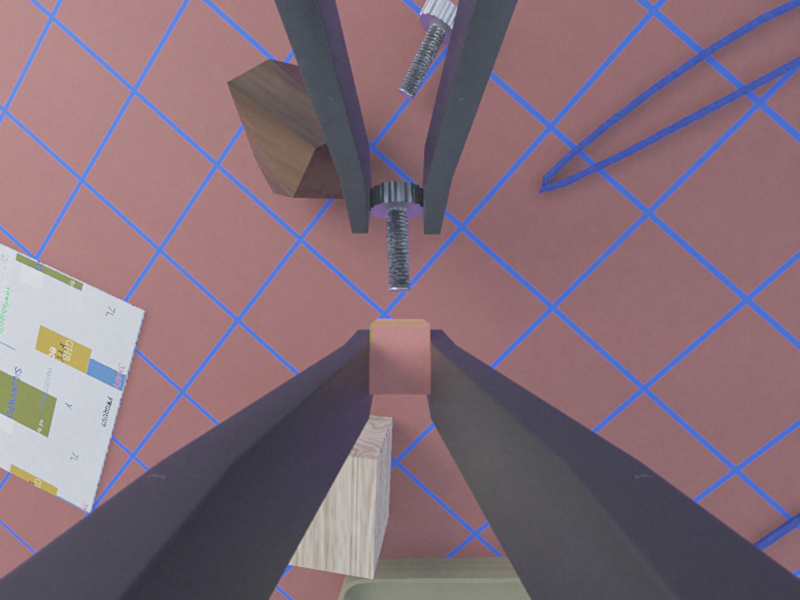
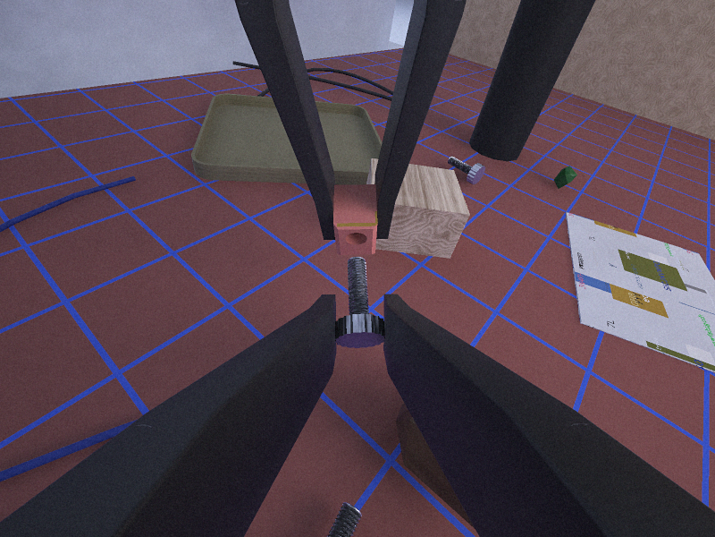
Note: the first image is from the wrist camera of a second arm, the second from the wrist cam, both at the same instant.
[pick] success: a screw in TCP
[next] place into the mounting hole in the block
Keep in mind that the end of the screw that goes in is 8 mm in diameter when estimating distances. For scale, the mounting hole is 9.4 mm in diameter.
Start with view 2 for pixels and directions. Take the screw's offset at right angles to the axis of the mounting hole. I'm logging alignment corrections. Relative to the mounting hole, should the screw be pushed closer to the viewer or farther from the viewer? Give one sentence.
It should be pushed closer to the viewer.

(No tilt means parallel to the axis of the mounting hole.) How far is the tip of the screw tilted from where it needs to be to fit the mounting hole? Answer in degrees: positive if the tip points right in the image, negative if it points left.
-1.7°

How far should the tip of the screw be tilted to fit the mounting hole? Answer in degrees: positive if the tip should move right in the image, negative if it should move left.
+1.7°

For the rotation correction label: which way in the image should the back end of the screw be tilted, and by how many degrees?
Left, 1.7°
